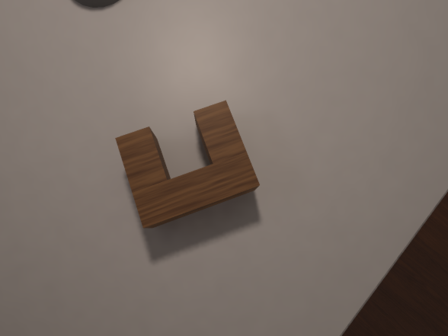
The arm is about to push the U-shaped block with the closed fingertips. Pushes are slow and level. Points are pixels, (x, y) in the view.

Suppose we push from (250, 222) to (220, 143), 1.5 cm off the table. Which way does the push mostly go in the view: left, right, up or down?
up

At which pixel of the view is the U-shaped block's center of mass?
(190, 170)

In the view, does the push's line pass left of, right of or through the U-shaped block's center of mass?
Right of it

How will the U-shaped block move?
It slides, and turns counterclockwise by about 40° (seen from above).
